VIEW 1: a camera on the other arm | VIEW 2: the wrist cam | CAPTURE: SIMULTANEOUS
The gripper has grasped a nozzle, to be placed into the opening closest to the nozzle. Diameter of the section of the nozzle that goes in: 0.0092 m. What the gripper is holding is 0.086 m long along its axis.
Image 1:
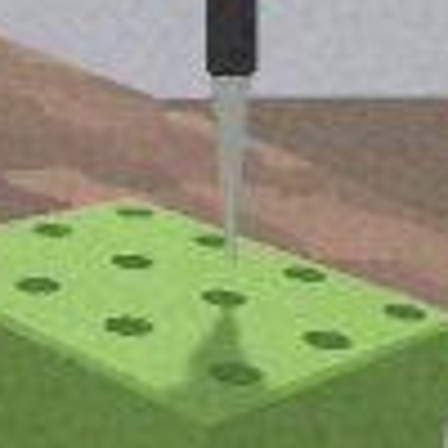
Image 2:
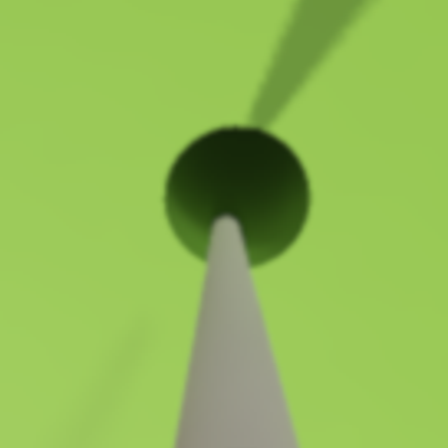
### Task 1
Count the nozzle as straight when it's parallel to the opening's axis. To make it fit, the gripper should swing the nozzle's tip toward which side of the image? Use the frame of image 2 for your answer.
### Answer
Right
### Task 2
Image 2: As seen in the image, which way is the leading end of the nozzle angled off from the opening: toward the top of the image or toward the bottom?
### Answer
top
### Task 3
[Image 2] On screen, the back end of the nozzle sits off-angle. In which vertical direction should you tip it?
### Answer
Up
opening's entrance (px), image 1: [223, 298]
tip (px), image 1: [230, 262]
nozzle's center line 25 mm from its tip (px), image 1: [230, 156]
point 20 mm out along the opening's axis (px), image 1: [232, 217]
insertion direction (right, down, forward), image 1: [-0.10, 0.88, 0.46]
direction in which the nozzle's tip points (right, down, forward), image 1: [0.00, 0.93, 0.36]
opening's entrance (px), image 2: [237, 198]
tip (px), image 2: [225, 229]
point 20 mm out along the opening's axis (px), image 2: [232, 271]
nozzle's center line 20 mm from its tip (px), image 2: [231, 350]
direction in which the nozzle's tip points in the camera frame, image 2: [0.00, -0.55, 0.83]
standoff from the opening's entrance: 9 mm
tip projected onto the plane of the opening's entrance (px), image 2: [228, 198]
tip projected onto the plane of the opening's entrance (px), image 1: [226, 297]
